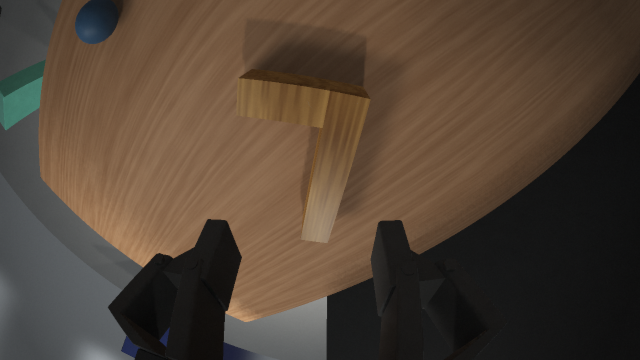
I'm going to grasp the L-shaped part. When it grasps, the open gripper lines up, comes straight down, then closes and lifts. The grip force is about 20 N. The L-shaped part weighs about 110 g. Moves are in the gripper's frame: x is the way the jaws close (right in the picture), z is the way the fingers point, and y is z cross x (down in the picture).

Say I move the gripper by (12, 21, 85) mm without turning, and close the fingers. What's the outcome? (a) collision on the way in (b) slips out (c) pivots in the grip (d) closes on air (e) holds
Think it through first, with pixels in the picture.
Open fingertips: (290, 170) and (369, 169)
Their height above the table: 40 mm
Way in: clear.
Between the pads: nothing. They close 6 mm short of it.
Answer: d

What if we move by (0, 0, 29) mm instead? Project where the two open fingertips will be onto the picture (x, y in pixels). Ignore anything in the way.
(250, 197) and (365, 196)

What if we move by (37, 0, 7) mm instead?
(321, 230) and (447, 225)

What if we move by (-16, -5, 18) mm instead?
(213, 203) and (334, 204)

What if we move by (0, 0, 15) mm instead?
(244, 215) and (369, 215)
